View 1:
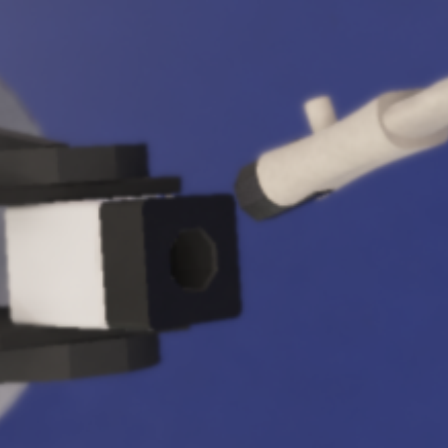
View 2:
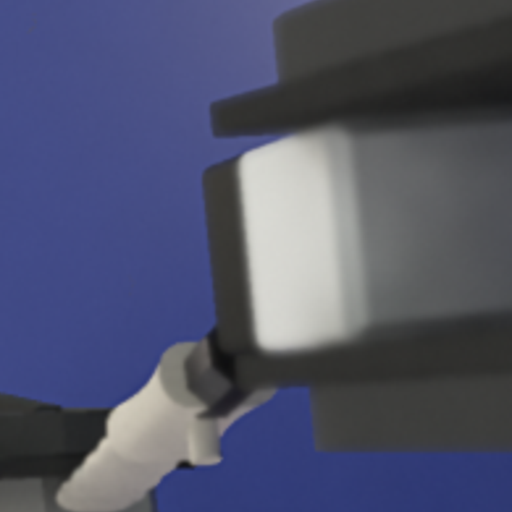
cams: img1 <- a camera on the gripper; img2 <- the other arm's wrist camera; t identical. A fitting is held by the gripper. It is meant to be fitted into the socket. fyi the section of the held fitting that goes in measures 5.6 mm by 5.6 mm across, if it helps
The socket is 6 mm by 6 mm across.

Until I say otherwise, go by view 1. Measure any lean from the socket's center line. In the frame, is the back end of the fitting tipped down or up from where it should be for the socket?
up

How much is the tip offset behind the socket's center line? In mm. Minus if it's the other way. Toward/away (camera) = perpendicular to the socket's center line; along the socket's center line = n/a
-1.6

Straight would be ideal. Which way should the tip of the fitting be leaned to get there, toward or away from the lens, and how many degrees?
Toward the lens, 2°

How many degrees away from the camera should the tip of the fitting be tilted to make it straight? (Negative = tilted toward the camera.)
-2°
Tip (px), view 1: (255, 194)
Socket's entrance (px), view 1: (193, 260)
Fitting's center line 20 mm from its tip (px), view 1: (400, 125)
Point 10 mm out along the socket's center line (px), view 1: (262, 260)
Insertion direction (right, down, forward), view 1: [-0.69, 0.05, 0.72]
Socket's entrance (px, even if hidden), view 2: (300, 252)
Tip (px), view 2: (242, 350)
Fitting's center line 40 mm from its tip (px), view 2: (109, 484)
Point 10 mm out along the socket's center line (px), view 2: (251, 262)
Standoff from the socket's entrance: 10.8 mm
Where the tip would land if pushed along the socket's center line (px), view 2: (293, 346)
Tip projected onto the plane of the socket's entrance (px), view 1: (181, 197)

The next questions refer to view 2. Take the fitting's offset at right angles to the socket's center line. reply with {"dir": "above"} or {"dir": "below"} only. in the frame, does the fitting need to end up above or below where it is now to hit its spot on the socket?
{"dir": "above"}
